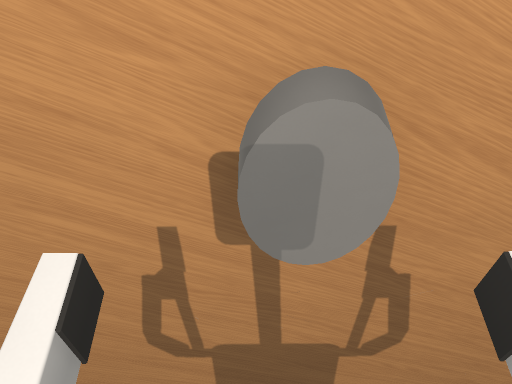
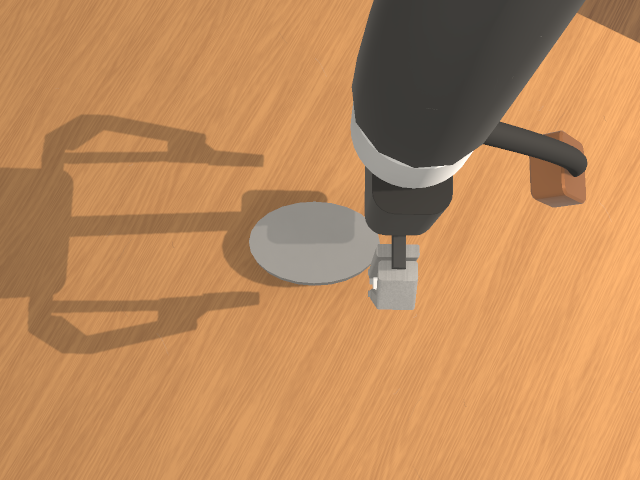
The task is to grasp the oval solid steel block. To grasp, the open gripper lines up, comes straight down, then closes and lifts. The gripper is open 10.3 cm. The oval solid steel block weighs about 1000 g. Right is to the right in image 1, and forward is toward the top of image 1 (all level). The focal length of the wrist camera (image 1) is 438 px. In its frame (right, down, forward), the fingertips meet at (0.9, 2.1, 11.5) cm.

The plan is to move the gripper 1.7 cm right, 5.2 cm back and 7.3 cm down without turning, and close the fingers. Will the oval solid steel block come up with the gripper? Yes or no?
Yes
